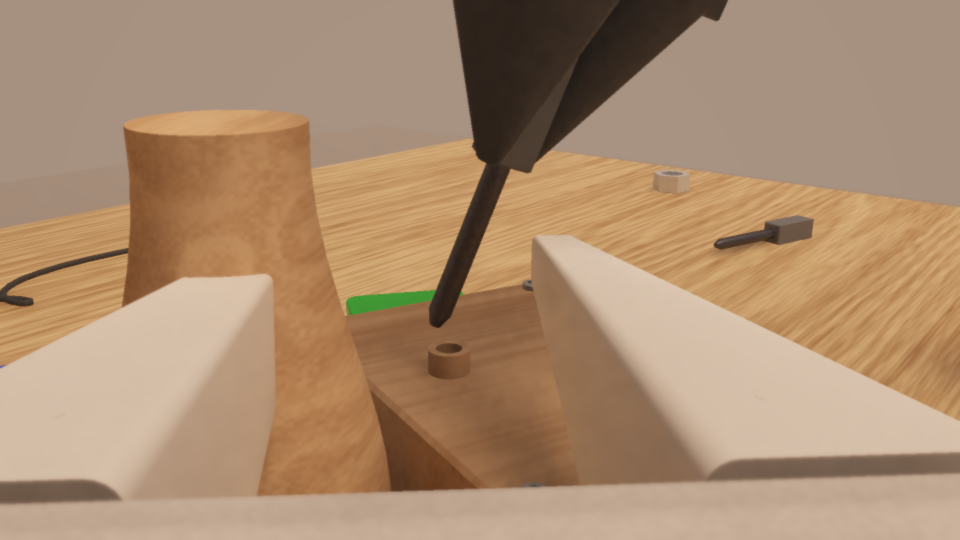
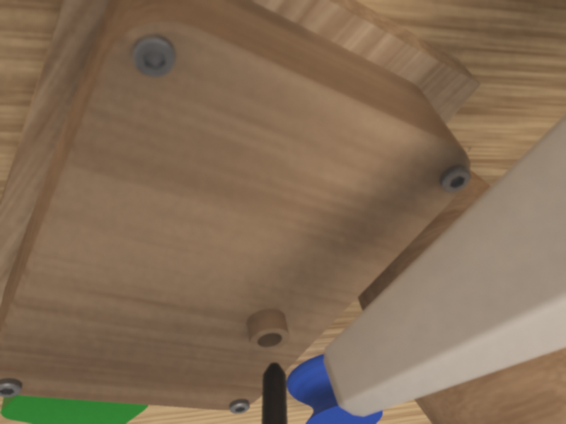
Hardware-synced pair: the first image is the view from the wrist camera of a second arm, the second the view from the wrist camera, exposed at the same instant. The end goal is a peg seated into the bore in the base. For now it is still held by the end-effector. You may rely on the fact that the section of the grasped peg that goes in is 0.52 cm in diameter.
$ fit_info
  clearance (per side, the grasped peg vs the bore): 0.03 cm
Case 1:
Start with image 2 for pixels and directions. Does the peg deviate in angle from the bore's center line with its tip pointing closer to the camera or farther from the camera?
Farther

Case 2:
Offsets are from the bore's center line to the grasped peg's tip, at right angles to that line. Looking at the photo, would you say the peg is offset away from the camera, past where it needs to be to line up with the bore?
Yes

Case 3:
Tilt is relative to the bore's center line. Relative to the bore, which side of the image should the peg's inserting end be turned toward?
Left

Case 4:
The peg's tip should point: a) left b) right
a
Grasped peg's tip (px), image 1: (434, 324)
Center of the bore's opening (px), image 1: (449, 348)
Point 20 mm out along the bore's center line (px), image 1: (449, 260)
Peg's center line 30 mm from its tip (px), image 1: (485, 199)
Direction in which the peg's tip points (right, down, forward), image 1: [-0.36, 0.89, 0.28]
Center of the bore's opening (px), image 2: (269, 340)
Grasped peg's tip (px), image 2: (274, 366)
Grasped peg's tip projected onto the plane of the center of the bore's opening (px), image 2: (270, 348)
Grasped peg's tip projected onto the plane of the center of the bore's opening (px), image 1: (434, 345)
